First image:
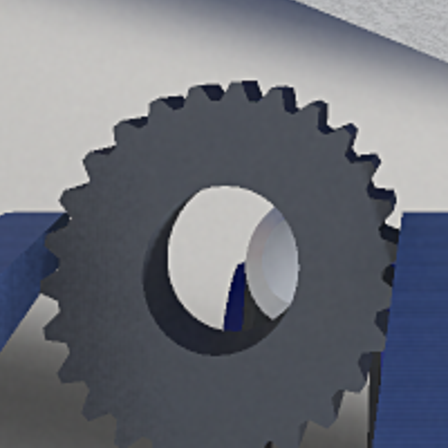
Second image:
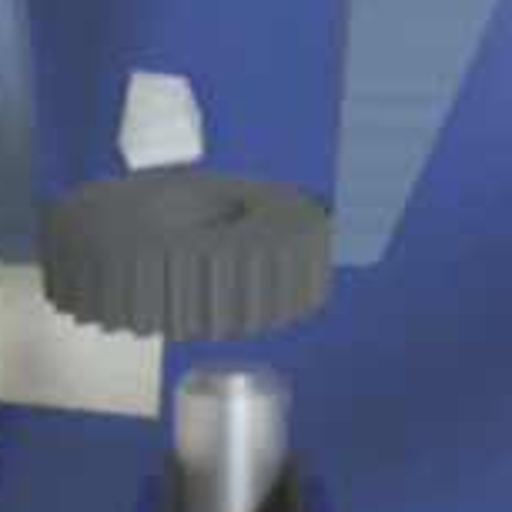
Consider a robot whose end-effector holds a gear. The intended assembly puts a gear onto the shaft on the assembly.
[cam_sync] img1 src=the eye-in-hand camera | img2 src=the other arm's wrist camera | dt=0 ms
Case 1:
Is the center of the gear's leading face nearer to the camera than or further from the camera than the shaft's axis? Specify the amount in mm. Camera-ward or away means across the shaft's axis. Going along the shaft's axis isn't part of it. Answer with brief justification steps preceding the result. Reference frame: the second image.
Leading end at [185, 283], shaft at [231, 367]
Gap along the axis ≈ 9.4 mm
Pushed straight on, it lands at [186, 368]
Its miss has a component of 0.4 px nearer to the camera
Scale that way ≈ 1.86 px/mm
Offset = 0.4 / 1.86 = 0.2 mm
=> 0.2 mm nearer

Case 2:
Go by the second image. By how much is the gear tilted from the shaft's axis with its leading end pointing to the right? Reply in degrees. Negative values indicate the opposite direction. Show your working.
Leading end at [185, 283]
10 mm back along its center line: [185, 195]
If it were straight, that would be at [185, 191]
The difference has a component of 0.5 px to the right
At about 9.48 px/mm, that's 0.5 / 9.48 = 0.1 mm
Its tail end leans asin(0.1 / 10) = 1° that way, so its leading end points to the left
=> -1

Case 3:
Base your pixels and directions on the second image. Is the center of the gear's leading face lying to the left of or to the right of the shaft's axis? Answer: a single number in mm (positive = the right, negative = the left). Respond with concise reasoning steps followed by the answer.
Leading end at [185, 283], shaft at [231, 367]
Gap along the axis ≈ 9.4 mm
Pushed straight on, it lands at [186, 368]
Its miss has a component of 45.5 px to the left
Scale that way ≈ 9.11 px/mm
Offset = 45.5 / 9.11 = 5.0 mm
=> -5.0

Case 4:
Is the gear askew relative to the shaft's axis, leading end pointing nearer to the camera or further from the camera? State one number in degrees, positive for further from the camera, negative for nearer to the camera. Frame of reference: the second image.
14
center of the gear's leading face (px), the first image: [239, 252]
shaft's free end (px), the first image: [304, 257]
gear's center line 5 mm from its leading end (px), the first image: [228, 261]
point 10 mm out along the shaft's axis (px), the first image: [291, 248]
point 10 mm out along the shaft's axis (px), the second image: [231, 277]
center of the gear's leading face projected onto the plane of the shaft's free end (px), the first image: [255, 260]
